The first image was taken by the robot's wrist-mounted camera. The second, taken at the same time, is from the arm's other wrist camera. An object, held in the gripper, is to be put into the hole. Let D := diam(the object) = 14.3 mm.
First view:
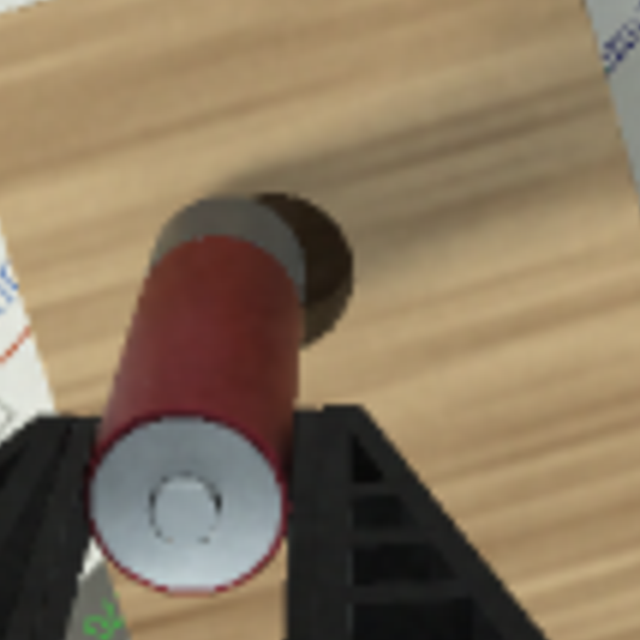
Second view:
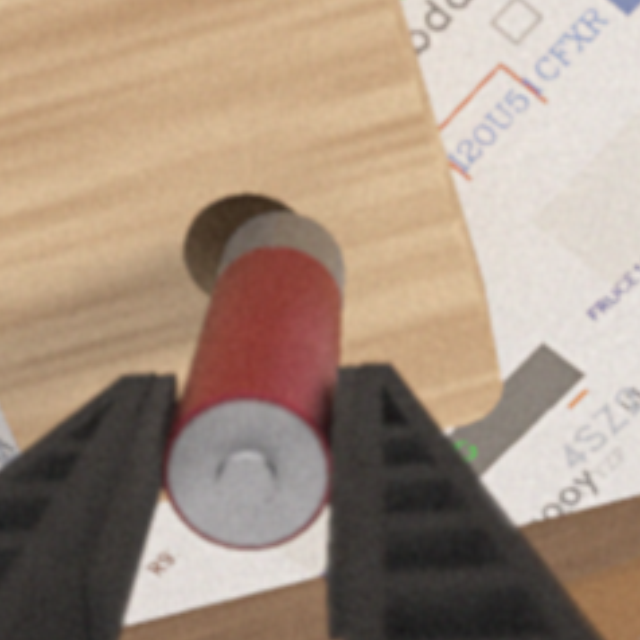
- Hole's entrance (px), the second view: (248, 251)
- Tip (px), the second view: (283, 270)
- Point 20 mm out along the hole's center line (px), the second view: (236, 342)
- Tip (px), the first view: (227, 268)

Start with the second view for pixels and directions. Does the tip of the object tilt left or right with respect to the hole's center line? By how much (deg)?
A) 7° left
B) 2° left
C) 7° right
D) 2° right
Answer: D
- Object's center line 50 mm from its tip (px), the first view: (186, 506)
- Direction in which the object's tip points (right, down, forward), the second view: [-0.02, -0.20, 0.98]
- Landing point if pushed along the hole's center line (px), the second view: (284, 258)

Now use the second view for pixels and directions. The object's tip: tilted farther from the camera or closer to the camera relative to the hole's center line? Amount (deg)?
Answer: Farther, 9°

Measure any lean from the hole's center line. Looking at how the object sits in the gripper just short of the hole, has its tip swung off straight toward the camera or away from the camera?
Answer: Its tip has swung 9° away from the camera.
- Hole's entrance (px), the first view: (273, 273)
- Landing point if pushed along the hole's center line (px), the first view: (229, 263)
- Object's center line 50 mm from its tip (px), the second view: (247, 474)
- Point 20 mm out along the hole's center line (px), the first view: (261, 313)
